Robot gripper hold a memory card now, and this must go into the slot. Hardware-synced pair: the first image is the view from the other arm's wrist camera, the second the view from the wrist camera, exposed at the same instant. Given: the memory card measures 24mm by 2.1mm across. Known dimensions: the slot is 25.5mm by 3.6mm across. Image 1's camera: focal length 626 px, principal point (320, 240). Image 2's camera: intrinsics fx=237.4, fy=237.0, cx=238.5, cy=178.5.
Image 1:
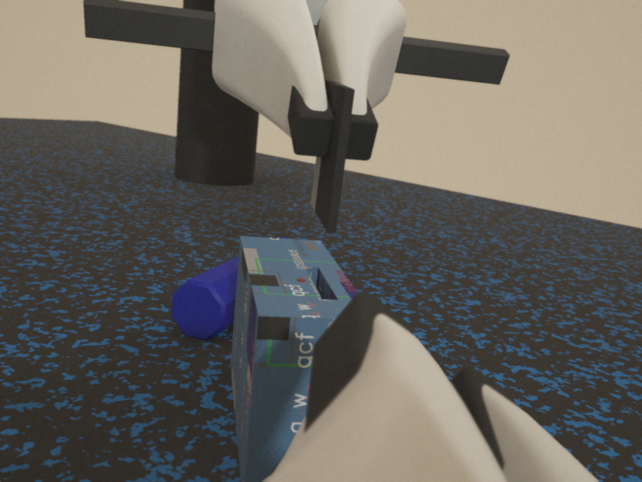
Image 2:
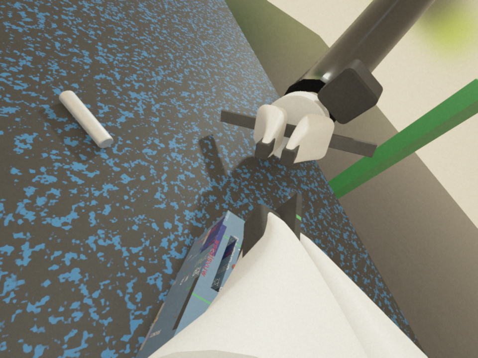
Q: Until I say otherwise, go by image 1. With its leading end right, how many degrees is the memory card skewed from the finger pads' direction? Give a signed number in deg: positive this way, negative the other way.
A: 0
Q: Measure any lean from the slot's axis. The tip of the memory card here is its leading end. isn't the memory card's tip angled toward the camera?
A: no
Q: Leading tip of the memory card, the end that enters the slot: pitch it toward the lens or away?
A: Toward the lens
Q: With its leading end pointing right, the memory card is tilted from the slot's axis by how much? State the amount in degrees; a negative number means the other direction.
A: -1
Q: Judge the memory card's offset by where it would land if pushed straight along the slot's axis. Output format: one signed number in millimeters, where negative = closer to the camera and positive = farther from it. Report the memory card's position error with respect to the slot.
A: 5.7
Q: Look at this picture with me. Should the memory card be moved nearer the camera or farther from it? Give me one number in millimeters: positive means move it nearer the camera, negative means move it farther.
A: +5.7 mm
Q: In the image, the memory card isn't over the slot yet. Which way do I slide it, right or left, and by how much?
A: Right, 1.1 mm
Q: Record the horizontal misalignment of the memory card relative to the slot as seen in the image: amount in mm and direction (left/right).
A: 1.1 mm left
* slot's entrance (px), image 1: (320, 281)
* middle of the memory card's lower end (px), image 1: (322, 218)
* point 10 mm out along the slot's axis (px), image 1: (324, 241)
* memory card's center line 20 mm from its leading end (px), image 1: (332, 136)
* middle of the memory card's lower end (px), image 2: (238, 262)
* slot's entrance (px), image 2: (225, 261)
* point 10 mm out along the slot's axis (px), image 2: (237, 253)
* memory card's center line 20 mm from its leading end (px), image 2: (272, 238)
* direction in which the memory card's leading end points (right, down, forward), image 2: [-0.54, 0.59, 0.60]
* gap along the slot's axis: 14.4 mm
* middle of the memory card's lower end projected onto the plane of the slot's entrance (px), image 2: (220, 273)
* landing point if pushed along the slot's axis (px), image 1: (316, 274)
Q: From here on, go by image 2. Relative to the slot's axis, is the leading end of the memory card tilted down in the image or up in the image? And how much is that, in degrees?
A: 3° down
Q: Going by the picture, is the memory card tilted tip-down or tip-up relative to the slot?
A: tip-down
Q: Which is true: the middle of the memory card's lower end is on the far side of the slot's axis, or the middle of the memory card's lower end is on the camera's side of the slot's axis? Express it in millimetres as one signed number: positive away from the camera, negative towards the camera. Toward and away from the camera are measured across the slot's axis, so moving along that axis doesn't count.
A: -4.9
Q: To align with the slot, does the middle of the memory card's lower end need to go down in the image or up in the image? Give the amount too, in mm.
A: 3.2 mm up
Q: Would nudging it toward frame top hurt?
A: No
